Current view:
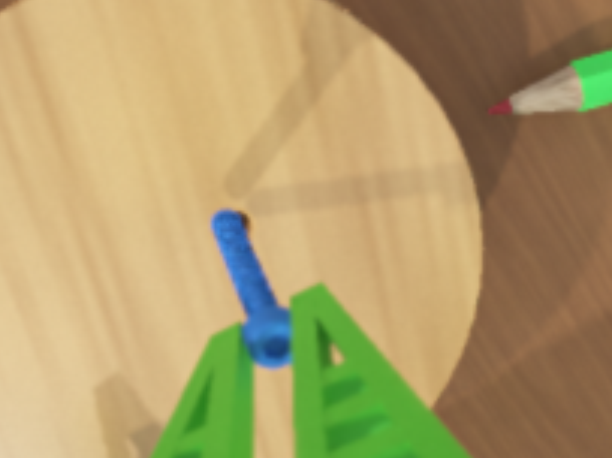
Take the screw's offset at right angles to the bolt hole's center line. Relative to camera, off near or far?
Near
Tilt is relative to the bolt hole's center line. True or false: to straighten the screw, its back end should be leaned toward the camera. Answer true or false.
true
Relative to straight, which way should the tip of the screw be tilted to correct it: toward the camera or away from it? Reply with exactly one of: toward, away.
away
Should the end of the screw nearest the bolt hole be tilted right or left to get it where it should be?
right
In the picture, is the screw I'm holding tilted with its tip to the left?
Yes
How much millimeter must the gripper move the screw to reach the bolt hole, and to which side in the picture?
1.5 mm to the right
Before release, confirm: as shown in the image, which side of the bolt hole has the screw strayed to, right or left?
Left
